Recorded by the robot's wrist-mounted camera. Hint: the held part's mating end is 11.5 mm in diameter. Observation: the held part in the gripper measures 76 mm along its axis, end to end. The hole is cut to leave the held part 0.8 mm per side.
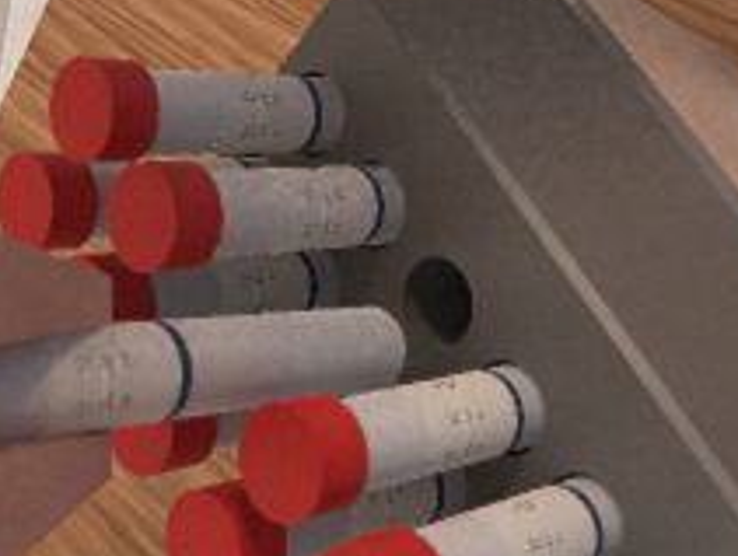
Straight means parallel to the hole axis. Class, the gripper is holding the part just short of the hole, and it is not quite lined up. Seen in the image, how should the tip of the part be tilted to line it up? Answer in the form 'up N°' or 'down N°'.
up 2°
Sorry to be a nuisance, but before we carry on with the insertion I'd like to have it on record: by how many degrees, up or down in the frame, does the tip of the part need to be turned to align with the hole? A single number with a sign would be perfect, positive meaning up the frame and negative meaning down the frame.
+2°
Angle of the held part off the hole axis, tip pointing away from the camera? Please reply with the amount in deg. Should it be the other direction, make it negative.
1
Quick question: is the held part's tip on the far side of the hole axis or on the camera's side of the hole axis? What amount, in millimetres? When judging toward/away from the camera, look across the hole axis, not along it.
far side, 2 mm
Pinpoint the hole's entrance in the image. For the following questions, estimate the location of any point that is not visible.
x=436, y=303
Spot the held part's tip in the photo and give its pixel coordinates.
x=376, y=348
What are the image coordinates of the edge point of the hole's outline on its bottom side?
x=444, y=348
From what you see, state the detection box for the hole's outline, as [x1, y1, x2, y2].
[402, 257, 472, 348]
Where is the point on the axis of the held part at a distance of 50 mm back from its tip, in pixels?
x=70, y=380
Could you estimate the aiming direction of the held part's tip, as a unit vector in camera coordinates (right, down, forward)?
[0.66, 0.00, 0.75]
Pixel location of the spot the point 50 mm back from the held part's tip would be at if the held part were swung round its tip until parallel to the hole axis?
x=67, y=400
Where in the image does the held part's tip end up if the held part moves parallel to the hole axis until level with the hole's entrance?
x=429, y=339
